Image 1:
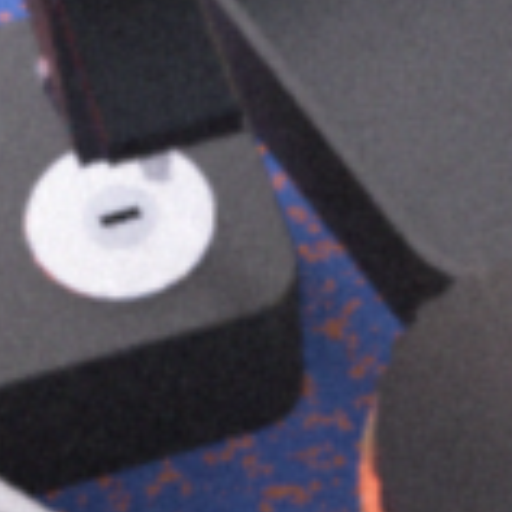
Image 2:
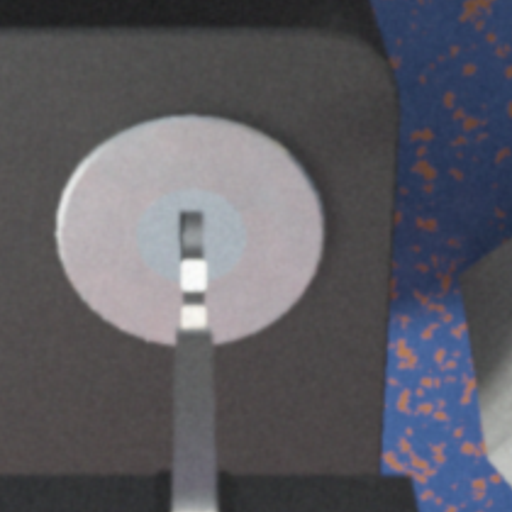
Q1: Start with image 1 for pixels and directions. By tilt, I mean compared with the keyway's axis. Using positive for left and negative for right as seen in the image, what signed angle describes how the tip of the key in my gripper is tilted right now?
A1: -9.0°
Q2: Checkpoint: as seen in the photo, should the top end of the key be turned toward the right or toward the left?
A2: right
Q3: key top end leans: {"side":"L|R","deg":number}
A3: {"side":"L","deg":9.0}
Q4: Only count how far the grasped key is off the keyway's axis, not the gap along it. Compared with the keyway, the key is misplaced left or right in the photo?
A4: Right
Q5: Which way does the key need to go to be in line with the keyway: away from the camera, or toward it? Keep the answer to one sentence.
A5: It needs to go toward the camera.
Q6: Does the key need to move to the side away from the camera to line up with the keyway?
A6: No
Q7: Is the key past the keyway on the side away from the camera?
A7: Yes
